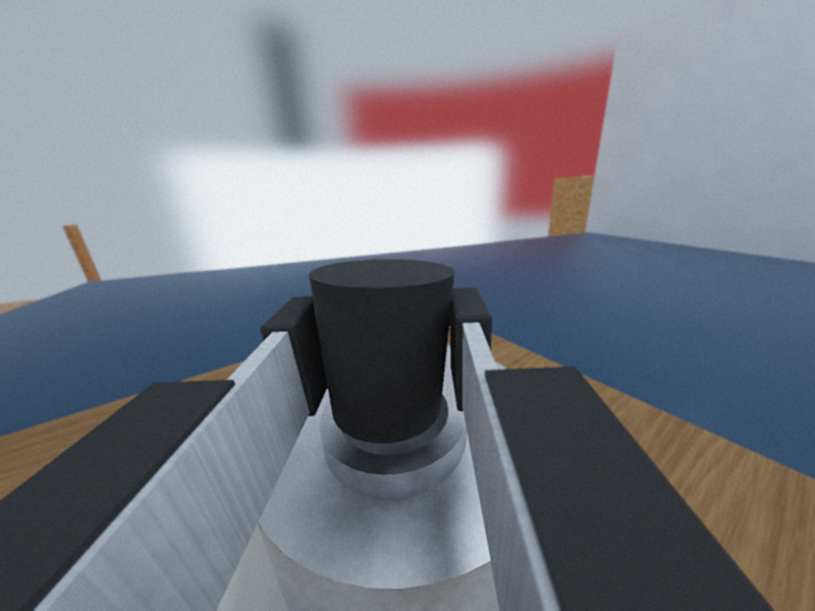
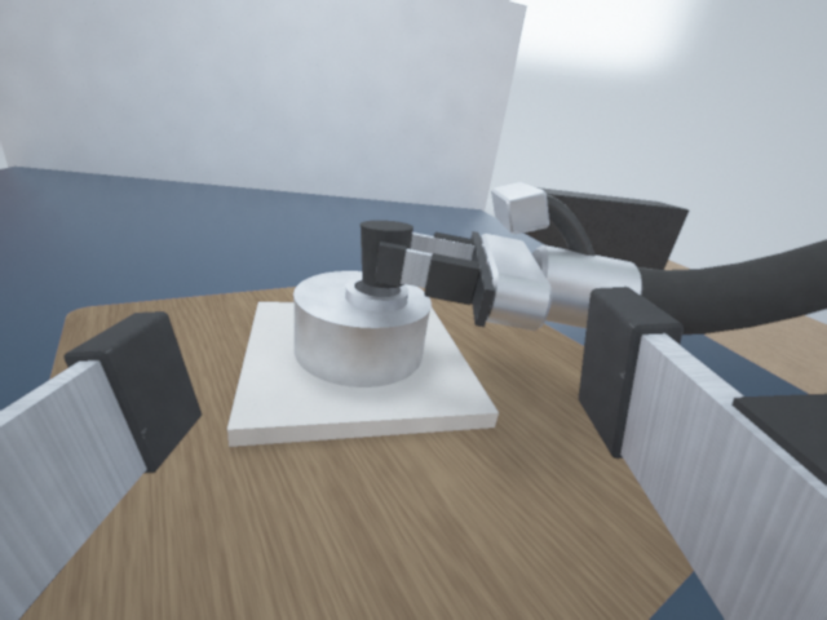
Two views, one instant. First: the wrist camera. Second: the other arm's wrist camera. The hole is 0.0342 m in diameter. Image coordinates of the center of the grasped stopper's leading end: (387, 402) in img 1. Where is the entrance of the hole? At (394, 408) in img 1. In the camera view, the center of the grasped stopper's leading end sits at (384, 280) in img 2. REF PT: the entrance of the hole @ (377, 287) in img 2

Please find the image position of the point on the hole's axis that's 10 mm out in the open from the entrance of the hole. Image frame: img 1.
(392, 382)
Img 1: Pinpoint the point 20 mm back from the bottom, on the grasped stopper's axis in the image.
(385, 339)
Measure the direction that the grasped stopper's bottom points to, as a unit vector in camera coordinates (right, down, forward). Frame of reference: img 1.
[0.00, 0.96, 0.29]
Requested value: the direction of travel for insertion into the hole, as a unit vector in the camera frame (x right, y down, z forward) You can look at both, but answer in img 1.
[0.04, 0.94, 0.35]
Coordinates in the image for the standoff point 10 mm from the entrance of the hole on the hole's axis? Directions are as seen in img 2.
(379, 274)
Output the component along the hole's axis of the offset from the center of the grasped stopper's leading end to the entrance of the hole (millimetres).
6
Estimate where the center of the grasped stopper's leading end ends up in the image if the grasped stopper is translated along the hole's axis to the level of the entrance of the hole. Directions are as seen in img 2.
(383, 289)
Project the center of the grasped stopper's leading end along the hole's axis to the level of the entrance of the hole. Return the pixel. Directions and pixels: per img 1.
(388, 419)
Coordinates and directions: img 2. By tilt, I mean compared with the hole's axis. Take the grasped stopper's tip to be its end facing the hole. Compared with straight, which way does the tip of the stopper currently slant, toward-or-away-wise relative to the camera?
Toward the camera
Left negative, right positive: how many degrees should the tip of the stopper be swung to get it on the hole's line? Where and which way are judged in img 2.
-3.6°
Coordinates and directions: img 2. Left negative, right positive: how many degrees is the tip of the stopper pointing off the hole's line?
3.6°
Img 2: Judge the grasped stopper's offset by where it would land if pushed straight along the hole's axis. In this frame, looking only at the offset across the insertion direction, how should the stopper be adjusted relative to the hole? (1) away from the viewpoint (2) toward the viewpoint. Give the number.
1
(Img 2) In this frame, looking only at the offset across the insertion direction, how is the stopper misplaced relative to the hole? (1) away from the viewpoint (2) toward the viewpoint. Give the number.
2
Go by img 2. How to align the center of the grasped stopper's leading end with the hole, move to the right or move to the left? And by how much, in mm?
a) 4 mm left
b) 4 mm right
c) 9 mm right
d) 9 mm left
a
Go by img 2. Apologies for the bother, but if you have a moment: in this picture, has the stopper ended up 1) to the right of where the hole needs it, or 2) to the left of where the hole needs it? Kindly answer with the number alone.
1
